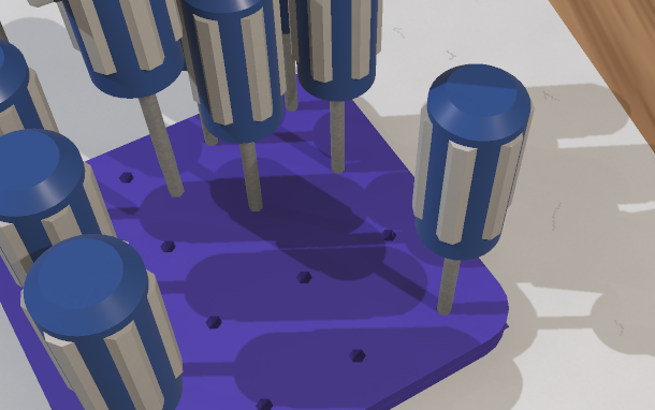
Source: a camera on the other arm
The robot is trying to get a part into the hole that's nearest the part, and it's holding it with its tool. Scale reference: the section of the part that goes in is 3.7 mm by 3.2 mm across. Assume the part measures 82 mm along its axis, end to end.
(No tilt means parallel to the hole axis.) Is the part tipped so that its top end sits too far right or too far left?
left
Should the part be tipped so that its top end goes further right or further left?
right
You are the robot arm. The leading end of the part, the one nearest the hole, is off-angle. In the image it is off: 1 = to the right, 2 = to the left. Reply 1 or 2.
1
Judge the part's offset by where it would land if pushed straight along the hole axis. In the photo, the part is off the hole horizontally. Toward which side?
The right side
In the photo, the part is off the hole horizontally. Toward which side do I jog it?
The left side
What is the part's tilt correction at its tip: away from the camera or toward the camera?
The tip needs 2° away from the camera.
